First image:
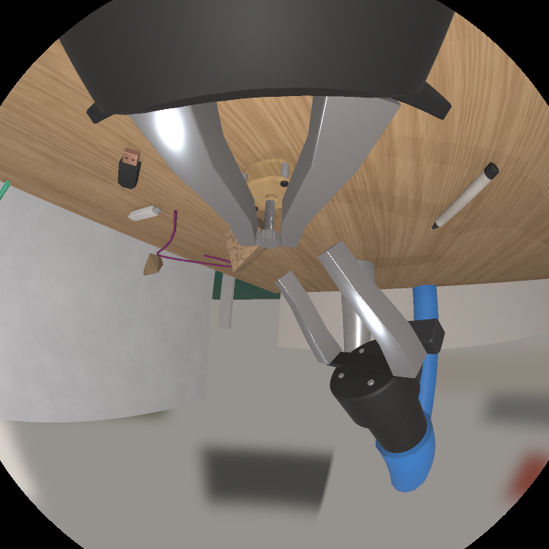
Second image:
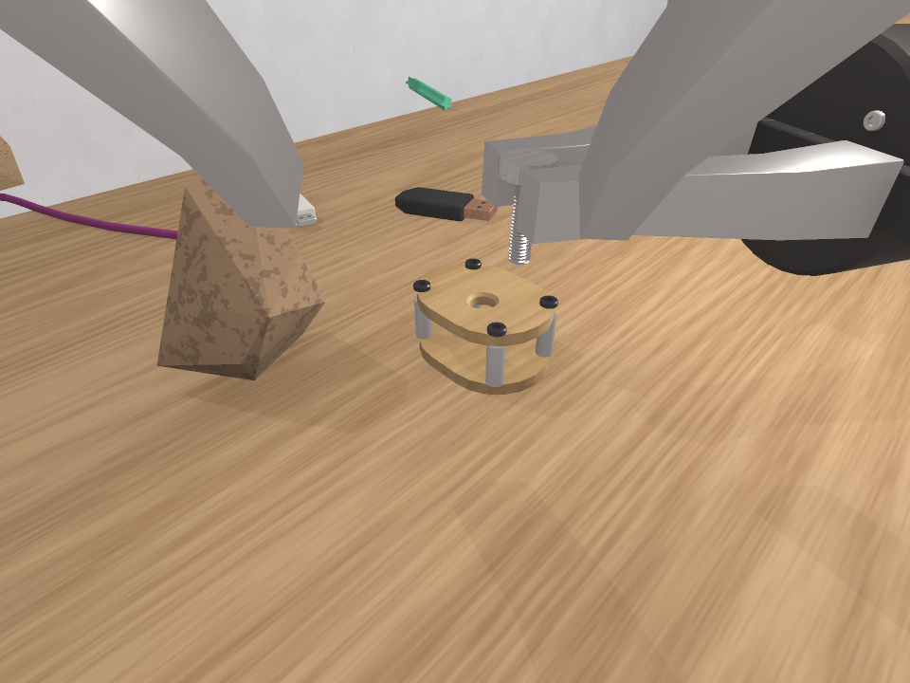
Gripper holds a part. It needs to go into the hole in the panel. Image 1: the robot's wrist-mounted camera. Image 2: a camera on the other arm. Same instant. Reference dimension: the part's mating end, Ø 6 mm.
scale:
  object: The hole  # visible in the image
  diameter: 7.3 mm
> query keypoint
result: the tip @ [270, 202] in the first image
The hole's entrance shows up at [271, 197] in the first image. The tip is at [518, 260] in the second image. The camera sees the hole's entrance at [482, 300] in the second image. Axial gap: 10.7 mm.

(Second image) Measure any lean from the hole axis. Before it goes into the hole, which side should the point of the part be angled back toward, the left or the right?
It should be angled back toward the right.
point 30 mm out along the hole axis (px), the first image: [268, 237]
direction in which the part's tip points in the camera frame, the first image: [0.04, -0.97, 0.25]
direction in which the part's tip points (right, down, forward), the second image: [-0.03, 0.82, 0.58]
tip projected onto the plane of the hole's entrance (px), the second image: [516, 294]
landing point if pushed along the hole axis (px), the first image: [271, 188]
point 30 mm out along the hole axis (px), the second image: [485, 196]
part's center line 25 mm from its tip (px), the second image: [528, 169]
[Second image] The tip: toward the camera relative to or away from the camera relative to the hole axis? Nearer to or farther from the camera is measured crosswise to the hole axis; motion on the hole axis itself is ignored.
away
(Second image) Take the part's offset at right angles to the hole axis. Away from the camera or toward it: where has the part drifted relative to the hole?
Away from it
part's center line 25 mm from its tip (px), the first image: [268, 238]
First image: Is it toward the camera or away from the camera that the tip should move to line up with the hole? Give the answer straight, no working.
away
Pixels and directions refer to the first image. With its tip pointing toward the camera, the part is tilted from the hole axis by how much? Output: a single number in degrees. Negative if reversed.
-2
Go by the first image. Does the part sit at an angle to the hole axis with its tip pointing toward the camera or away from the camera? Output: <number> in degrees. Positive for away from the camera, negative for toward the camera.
2
